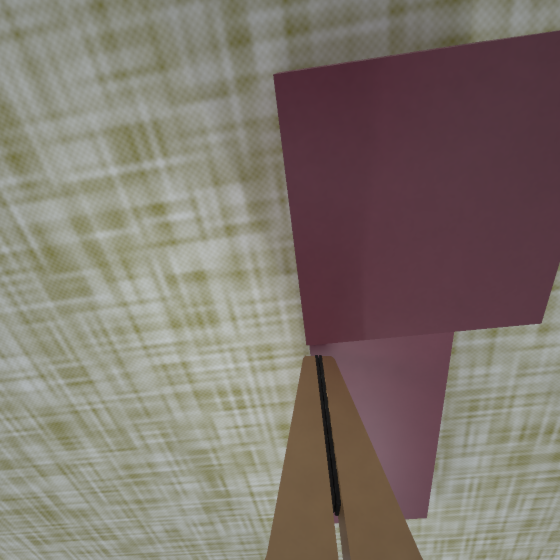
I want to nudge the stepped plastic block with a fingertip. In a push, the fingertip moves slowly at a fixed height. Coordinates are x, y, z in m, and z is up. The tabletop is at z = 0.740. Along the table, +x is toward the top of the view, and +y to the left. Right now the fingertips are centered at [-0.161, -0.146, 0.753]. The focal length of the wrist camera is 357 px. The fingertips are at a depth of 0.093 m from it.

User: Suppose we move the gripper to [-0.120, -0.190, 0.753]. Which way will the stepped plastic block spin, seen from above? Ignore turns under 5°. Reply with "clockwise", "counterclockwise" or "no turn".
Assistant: no turn

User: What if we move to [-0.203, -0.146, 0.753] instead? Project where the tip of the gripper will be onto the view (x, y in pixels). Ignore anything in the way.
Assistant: [310, 458]

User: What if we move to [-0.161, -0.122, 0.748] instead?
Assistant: [224, 347]

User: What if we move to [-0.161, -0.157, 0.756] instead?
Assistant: [361, 368]
